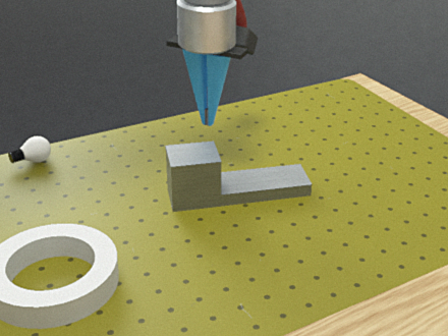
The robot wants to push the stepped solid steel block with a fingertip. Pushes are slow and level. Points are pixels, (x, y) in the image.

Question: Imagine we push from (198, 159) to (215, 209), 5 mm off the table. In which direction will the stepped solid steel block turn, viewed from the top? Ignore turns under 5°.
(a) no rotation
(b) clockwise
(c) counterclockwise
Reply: c
